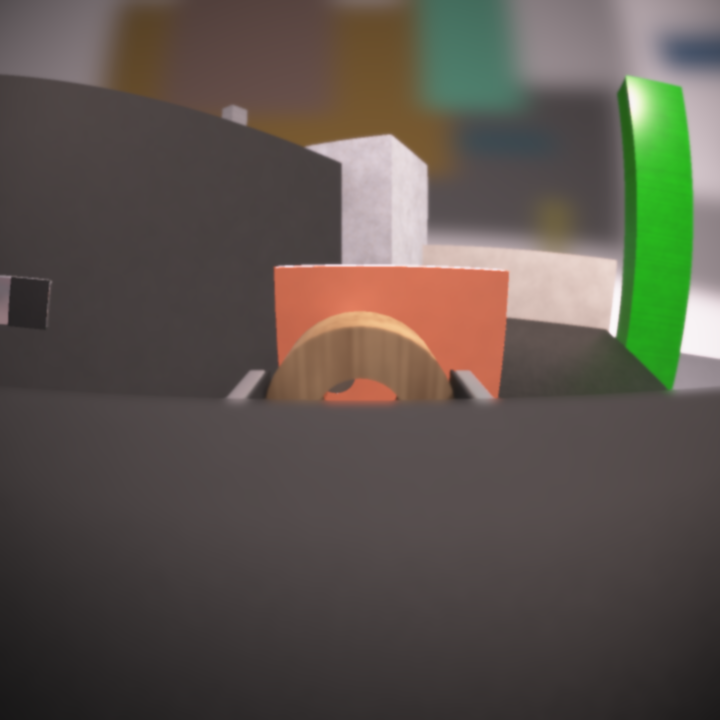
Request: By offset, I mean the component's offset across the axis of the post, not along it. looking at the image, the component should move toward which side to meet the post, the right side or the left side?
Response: the left side
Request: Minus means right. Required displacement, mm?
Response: 6.1 mm
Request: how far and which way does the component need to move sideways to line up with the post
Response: 6.1 mm left
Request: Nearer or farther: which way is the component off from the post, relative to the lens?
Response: Nearer
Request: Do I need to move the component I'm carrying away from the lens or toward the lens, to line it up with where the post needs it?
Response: I need to move it away from the lens.
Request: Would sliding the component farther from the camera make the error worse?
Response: No
